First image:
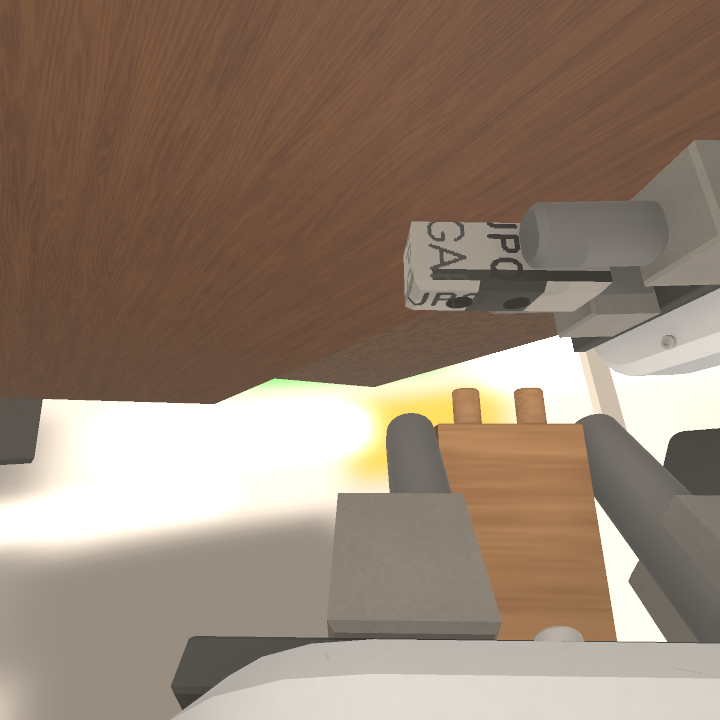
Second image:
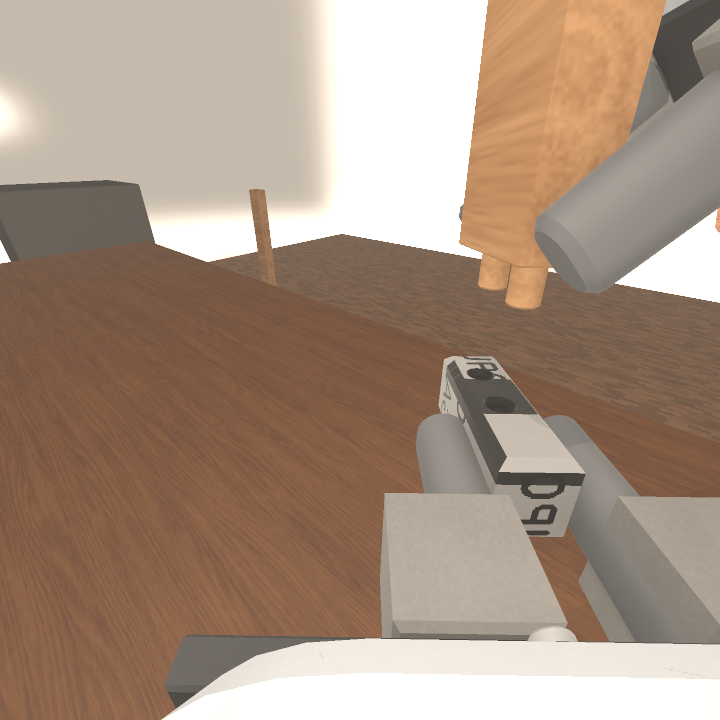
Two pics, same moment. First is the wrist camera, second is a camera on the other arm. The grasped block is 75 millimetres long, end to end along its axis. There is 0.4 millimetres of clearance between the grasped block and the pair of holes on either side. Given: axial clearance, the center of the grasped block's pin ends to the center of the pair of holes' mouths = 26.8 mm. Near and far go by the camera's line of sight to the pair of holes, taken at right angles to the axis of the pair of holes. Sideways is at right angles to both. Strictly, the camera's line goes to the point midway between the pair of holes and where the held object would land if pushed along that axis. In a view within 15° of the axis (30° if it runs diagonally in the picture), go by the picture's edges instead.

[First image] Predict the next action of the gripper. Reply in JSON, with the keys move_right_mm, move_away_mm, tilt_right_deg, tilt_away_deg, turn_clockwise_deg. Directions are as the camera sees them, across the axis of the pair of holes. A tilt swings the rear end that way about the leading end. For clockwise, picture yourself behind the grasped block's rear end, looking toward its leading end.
{"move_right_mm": 0.1, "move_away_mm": -0.2, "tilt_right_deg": 0, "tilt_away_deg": 0, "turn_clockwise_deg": 4}
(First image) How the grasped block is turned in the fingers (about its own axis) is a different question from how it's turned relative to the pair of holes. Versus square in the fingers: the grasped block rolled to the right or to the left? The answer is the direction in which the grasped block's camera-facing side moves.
Left
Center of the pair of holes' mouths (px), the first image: (487, 303)
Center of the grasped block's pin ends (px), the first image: (496, 389)
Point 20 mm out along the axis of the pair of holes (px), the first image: (494, 366)
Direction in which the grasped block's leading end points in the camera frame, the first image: [0.01, -0.96, 0.27]
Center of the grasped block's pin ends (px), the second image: (505, 295)
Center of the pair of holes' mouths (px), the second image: (489, 388)
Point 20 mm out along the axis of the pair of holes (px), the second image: (501, 321)
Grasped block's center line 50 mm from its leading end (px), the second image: (551, 44)
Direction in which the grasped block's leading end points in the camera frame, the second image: [-0.01, 0.91, 0.42]
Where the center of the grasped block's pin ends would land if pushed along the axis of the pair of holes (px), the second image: (488, 388)
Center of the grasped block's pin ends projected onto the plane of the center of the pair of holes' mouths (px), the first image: (487, 303)
